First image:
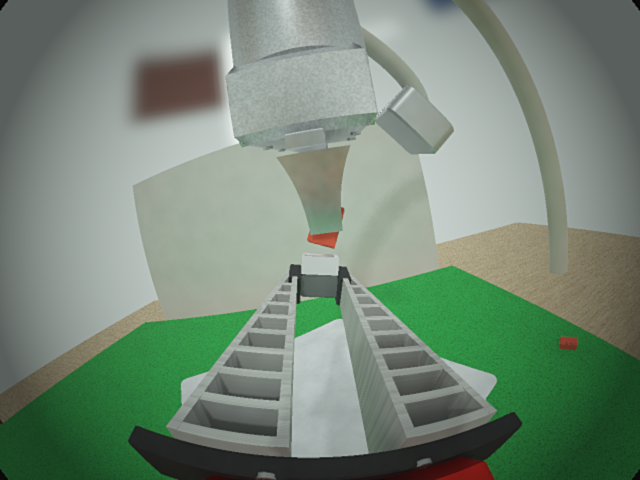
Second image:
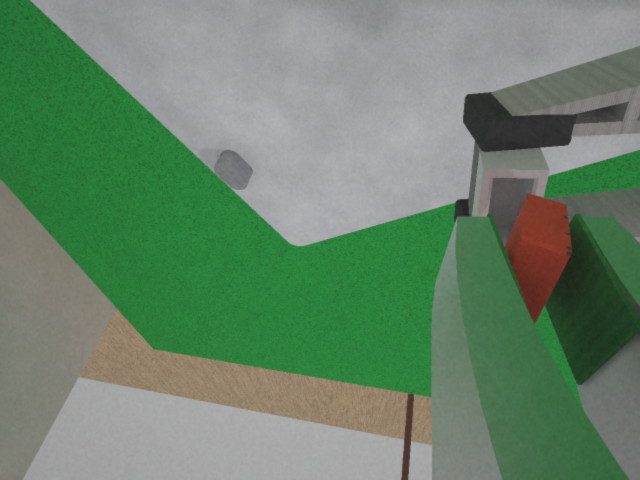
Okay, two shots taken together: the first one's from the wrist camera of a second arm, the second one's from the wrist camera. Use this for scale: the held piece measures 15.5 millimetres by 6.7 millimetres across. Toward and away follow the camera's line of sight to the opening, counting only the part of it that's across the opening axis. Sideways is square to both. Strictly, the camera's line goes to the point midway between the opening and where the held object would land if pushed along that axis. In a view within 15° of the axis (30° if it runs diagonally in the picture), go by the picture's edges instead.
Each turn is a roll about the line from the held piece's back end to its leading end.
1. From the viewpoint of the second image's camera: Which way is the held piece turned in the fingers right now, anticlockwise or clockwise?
clockwise
